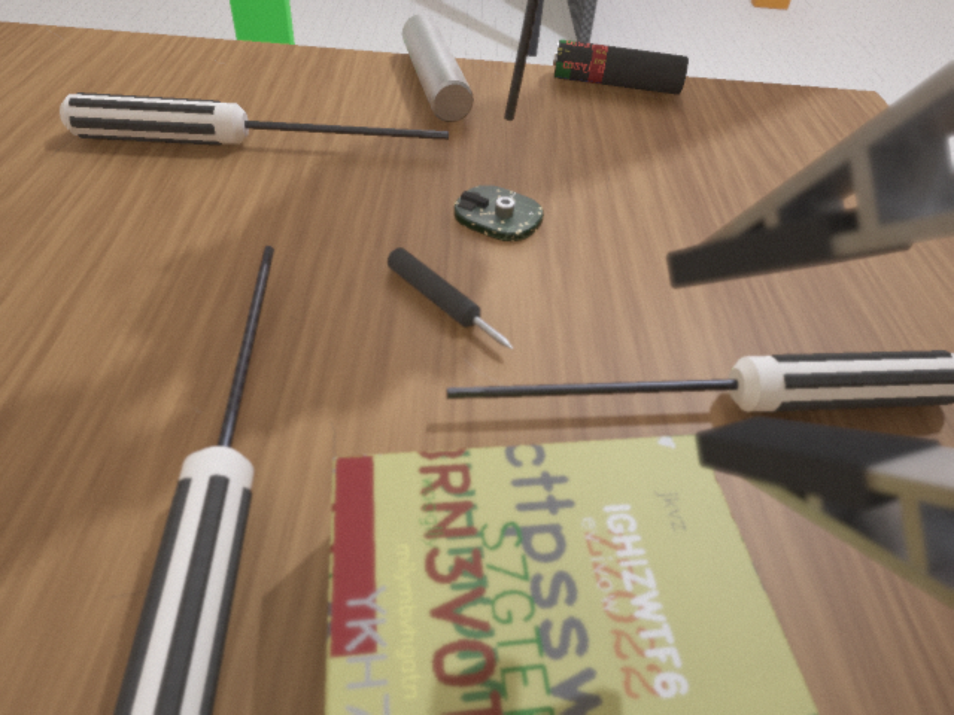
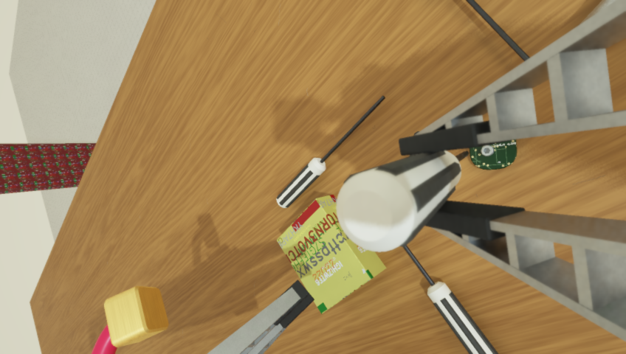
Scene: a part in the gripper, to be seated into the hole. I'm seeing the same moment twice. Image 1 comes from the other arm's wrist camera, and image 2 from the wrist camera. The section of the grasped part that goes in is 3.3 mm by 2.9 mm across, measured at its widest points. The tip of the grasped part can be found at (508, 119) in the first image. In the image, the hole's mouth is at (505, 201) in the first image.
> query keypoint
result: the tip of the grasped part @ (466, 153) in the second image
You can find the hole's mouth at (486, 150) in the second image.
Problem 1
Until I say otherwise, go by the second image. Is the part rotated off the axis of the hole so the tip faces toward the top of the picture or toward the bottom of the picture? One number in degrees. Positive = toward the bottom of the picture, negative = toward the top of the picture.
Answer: -2.4
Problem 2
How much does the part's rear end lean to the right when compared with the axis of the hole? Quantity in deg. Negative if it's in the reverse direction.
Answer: 6.4
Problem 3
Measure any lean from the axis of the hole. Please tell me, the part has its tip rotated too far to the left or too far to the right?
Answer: Too far to the left.
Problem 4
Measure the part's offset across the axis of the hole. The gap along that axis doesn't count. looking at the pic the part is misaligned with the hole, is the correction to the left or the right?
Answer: to the right
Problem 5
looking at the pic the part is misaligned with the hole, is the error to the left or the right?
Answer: to the left
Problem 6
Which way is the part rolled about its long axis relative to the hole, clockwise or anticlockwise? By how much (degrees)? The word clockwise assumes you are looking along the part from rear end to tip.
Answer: Unclear from this view: somewhere between 13.0° clockwise and 31.0° anticlockwise. A closer look or another angle would help.
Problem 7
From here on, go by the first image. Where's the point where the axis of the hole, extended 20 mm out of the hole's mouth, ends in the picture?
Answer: (511, 151)
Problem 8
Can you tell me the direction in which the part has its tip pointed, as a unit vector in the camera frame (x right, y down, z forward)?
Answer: [-0.18, 0.74, 0.65]
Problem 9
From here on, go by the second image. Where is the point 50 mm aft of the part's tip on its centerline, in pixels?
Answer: (452, 161)
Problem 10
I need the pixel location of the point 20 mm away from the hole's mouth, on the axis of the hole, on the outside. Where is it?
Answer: (480, 151)
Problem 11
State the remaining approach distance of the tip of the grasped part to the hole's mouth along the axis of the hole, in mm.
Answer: 34 mm
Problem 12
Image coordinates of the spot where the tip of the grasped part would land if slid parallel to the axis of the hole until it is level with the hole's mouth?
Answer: (478, 151)
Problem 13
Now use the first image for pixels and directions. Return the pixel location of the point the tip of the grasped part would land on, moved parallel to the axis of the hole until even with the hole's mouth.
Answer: (499, 208)
